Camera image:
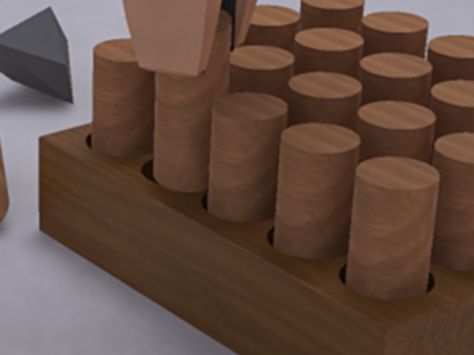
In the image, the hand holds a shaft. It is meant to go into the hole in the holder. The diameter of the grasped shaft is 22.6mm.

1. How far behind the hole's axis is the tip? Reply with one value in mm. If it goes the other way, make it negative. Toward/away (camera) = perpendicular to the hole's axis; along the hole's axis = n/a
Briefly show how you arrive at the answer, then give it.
Tip at [188, 174], hole at [182, 170]
Gap along the axis ≈ 1.5 mm
Pushed straight in, it lands at [188, 178]
Its miss has a component of 7.3 px toward the viewer
Scale that way ≈ 1.25 px/mm
Offset = 7.3 / 1.25 = 5.8 mm
=> -5.8
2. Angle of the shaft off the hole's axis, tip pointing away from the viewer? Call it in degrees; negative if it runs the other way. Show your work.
Tip at [188, 174]
30 mm back along its center line: [191, 91]
If it were straight, that would be at [192, 87]
The difference has a component of 4.1 px toward the viewer
At about 1.15 px/mm, that's 4.1 / 1.15 = 3.6 mm
Its tail end leans asin(3.6 / 30) = 7° that way, so its tip points away from the viewer
=> 7
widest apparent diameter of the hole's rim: 83 px
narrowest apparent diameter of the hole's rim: 33 px
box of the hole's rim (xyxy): [140, 154, 223, 187]
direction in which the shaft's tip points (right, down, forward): [0.03, 0.83, 0.56]
